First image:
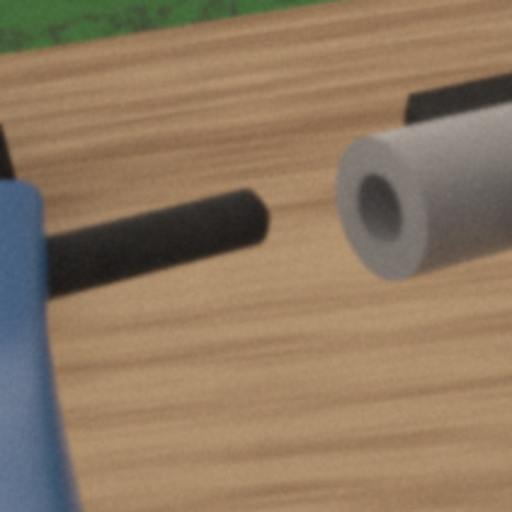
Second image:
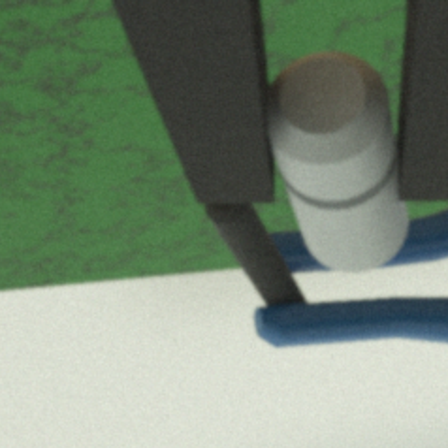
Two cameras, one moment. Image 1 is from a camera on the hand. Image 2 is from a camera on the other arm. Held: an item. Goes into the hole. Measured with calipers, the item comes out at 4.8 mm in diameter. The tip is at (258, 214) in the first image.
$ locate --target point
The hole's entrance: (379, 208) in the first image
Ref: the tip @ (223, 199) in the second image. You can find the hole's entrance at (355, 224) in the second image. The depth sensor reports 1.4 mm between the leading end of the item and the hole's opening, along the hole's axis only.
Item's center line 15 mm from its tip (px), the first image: (103, 254)
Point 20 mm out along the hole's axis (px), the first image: (141, 268)
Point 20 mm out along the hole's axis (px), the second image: (374, 299)
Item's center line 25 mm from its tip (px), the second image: (282, 295)
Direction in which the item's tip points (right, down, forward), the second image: [-0.20, -0.29, -0.94]
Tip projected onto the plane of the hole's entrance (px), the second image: (220, 193)
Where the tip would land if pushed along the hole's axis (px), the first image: (272, 211)
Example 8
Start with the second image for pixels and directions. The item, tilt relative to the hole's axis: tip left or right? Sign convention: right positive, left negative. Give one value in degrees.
-4
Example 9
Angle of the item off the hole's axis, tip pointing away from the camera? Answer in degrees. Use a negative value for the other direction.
3
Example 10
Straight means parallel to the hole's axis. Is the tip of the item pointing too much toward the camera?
No
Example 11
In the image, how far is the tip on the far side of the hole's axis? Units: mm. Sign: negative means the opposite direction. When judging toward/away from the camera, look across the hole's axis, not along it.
8.7
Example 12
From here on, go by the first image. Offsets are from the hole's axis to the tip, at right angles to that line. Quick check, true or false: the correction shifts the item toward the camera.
True
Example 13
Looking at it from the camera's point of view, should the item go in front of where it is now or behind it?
front
